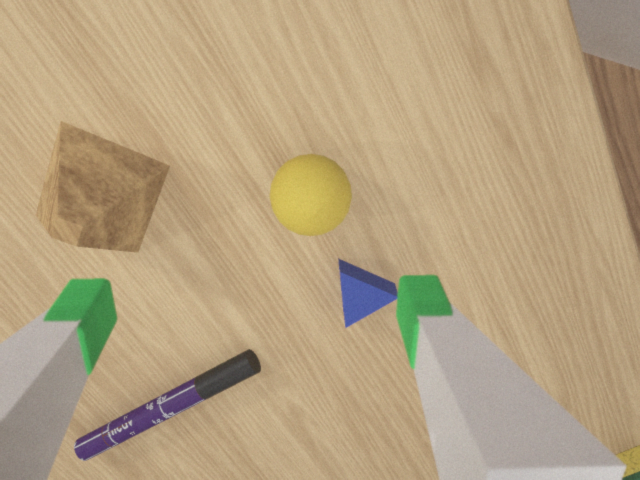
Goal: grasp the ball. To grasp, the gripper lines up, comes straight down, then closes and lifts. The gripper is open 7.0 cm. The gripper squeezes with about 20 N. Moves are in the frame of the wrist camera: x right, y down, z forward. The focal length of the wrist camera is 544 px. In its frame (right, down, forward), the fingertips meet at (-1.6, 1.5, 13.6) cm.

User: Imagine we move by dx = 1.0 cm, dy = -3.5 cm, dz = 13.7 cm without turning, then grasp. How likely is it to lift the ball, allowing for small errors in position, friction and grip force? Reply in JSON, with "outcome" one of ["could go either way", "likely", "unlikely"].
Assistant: {"outcome": "could go either way"}

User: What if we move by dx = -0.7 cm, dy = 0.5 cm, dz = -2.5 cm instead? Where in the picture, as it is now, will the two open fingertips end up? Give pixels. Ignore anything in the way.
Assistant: (30, 337) and (378, 332)

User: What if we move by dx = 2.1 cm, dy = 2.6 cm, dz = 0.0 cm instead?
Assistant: (199, 405) and (480, 399)

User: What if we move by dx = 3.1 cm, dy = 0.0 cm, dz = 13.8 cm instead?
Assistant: (280, 269) and (419, 268)

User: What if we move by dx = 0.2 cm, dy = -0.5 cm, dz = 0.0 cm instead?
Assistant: (120, 279) and (403, 276)

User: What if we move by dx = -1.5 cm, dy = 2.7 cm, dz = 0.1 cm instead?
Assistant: (56, 407) and (338, 401)

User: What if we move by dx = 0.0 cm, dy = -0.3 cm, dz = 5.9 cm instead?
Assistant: (177, 273) and (373, 271)

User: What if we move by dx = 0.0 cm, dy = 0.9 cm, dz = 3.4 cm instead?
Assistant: (156, 316) and (381, 313)
